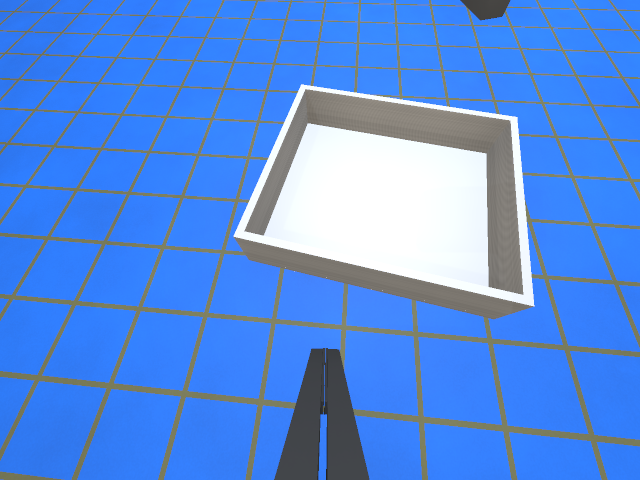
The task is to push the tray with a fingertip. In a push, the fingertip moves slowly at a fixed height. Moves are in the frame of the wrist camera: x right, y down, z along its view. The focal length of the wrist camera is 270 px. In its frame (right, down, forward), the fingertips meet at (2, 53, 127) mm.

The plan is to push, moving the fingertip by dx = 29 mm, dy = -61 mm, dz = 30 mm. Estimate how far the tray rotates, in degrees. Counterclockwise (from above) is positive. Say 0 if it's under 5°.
0
